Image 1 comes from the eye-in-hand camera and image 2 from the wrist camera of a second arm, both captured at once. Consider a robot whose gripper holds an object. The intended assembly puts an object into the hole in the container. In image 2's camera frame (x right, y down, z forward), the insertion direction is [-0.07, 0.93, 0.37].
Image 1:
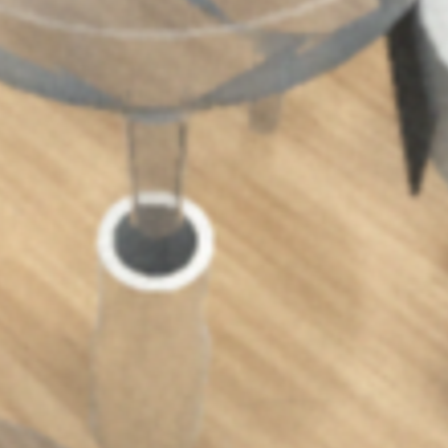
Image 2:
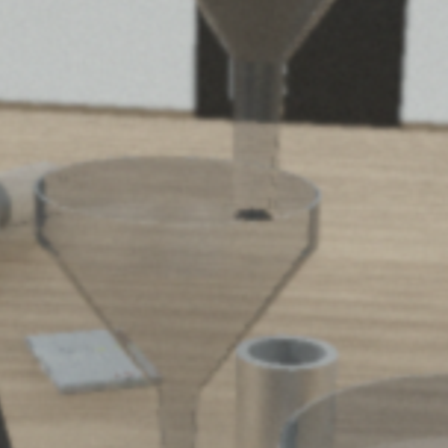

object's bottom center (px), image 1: [156, 215]
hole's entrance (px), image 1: [155, 239]
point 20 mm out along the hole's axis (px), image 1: [159, 160]
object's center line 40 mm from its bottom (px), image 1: [155, 20]
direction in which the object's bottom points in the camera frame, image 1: [0.00, 0.69, 0.72]
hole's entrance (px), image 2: [287, 351]
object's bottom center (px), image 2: [253, 216]
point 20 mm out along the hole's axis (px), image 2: [290, 238]
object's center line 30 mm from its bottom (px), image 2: [259, 36]
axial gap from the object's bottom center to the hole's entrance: 21.3 mm
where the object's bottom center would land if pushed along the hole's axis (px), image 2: [250, 335]
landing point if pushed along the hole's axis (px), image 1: [152, 298]

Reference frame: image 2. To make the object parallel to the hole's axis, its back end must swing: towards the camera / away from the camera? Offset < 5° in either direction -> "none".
none

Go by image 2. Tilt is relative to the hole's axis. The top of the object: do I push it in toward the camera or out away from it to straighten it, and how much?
In toward the camera, 2 degrees

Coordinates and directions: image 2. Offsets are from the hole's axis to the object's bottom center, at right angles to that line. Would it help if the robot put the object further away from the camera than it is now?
No

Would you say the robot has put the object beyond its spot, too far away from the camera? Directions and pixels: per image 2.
Yes

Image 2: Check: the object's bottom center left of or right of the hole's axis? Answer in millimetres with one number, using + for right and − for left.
-6.3

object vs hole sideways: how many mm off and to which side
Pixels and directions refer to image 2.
6.3 mm, left

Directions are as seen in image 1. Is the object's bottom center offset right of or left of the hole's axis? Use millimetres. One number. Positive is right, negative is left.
0.0
